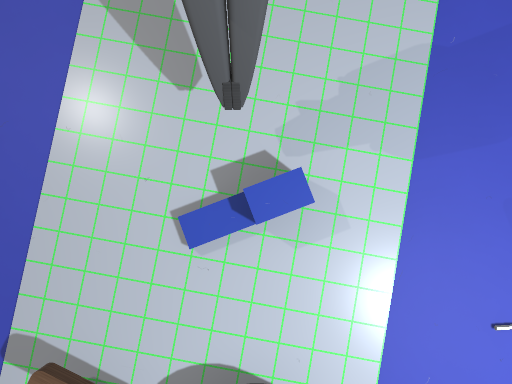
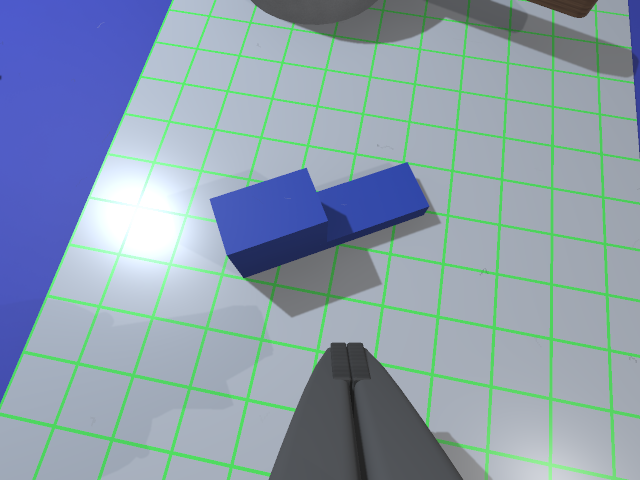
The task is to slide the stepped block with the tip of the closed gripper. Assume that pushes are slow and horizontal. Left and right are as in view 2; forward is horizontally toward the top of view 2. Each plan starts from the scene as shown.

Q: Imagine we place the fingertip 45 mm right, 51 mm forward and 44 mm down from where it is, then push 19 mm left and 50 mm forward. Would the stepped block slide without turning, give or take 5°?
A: No

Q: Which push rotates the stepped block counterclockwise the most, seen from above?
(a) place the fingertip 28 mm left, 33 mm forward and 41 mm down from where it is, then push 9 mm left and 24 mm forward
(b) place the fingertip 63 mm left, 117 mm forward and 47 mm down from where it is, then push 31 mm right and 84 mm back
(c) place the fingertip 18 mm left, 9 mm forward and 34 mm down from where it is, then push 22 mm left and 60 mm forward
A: (b)

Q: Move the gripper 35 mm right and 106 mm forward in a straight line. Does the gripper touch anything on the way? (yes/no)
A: no

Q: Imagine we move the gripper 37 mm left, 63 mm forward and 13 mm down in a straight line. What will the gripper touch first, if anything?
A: The stepped block
